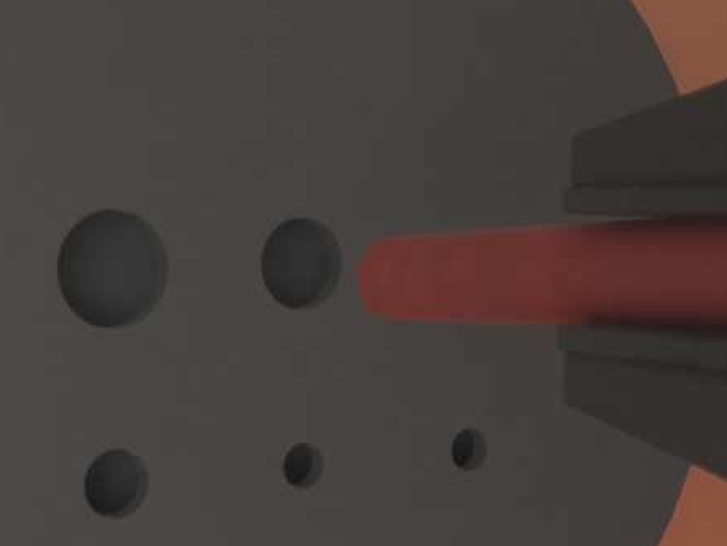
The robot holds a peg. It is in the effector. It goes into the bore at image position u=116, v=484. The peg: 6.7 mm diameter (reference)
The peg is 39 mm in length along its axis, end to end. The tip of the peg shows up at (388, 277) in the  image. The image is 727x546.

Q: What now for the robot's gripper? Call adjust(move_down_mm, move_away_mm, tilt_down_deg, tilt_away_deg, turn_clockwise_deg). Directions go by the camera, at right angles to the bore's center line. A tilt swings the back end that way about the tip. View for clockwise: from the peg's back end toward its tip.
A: adjust(23.9, -3.8, 2, 0, 0)

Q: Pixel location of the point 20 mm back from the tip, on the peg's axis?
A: (559, 275)

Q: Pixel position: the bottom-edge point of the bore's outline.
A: (108, 518)

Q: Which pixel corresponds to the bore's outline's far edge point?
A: (147, 490)

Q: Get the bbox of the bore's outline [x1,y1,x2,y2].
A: [84, 449, 148, 518]

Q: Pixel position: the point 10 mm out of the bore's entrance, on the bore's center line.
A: (156, 502)

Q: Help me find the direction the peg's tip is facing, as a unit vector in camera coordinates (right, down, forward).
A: [-0.40, 0.00, 0.92]

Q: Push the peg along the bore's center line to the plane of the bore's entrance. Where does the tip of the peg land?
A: (202, 268)

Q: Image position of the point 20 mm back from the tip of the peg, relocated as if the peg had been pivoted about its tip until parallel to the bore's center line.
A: (558, 287)
